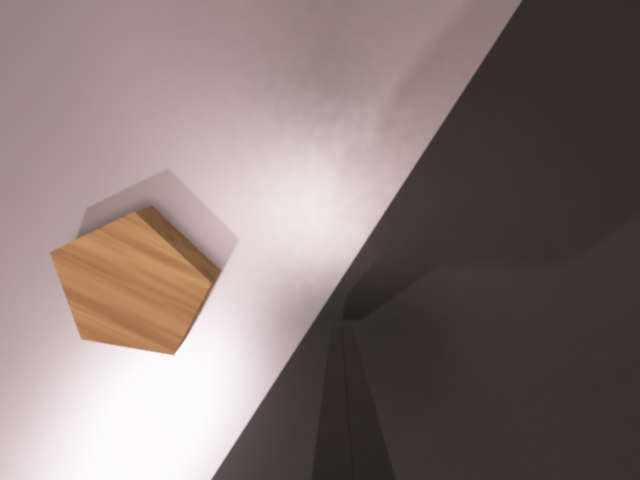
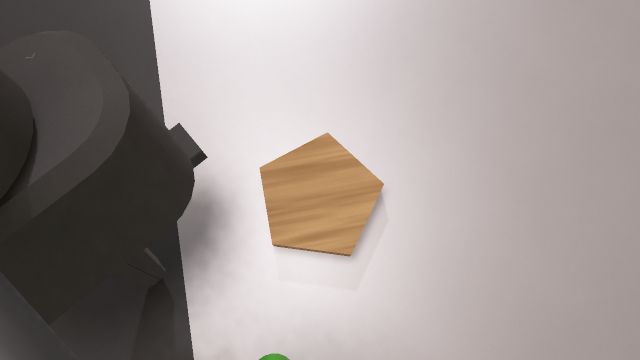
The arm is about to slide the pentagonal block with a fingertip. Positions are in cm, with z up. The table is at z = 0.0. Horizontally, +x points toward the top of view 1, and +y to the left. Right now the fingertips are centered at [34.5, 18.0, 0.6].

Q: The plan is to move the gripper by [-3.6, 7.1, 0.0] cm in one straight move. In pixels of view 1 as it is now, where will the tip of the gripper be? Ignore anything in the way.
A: [176, 404]

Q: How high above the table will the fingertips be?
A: 0.6 cm

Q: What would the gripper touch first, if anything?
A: Nothing
